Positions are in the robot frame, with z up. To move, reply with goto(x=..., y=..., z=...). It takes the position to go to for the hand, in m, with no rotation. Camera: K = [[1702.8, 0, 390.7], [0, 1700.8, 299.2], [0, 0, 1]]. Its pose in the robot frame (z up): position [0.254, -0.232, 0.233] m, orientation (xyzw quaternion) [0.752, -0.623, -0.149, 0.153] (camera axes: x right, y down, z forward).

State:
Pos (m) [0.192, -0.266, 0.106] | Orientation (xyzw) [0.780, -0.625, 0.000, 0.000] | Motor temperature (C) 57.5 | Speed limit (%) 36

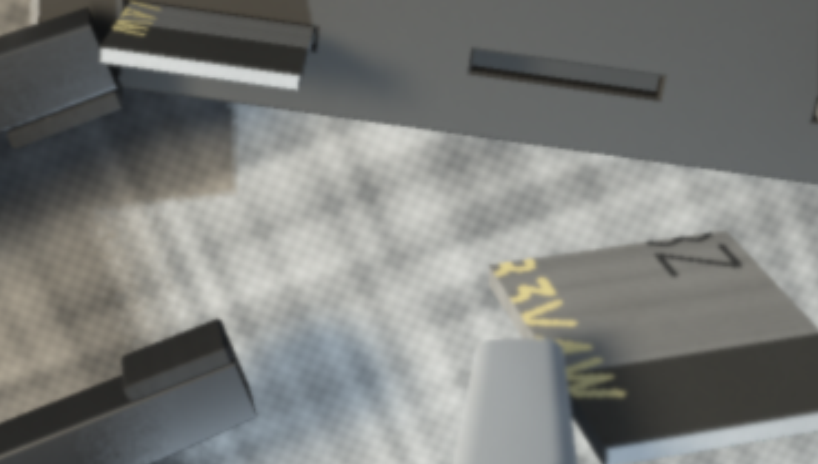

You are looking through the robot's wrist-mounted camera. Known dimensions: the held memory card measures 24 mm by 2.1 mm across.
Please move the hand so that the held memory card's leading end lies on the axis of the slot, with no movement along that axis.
goto(x=0.191, y=-0.266, z=0.106)
